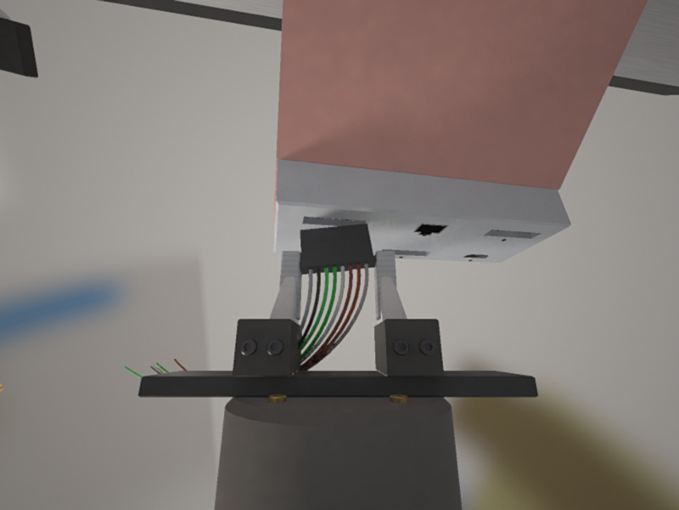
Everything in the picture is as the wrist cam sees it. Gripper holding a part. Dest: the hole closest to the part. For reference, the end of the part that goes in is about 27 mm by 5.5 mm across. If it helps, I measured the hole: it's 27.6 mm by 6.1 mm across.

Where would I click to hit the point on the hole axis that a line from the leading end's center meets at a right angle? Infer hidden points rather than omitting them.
(336, 231)

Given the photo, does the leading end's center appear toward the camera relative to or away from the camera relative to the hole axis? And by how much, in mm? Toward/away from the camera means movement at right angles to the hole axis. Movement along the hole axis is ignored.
1 mm toward

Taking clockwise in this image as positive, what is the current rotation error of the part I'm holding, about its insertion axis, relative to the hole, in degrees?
-12°

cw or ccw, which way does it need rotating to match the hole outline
cw

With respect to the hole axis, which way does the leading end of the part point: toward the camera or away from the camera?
Away

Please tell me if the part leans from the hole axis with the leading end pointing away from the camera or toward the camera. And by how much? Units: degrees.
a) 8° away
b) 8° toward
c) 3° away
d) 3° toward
a

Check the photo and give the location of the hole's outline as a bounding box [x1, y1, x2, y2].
[302, 216, 370, 227]

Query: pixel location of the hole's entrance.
(336, 222)

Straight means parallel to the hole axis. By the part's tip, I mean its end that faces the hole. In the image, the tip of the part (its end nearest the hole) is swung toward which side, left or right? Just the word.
left

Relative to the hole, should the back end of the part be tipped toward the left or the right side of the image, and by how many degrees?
Toward the left side, 4 degrees

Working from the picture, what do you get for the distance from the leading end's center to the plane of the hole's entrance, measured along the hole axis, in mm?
4

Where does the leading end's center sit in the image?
(333, 230)

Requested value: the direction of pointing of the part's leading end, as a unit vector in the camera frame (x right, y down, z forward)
[-0.11, -0.85, 0.51]

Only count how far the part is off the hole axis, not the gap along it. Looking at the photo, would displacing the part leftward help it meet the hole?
No

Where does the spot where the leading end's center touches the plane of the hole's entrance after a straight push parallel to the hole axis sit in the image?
(333, 221)
